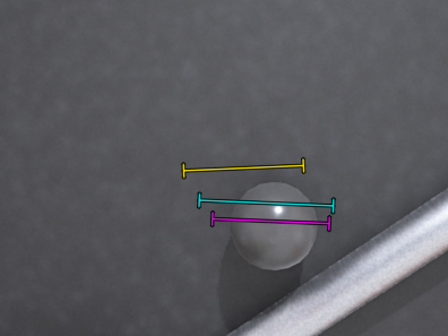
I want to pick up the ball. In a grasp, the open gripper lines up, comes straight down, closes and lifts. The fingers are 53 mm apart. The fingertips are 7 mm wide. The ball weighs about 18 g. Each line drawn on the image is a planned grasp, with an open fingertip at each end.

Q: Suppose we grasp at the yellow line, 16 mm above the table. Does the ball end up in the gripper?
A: No.
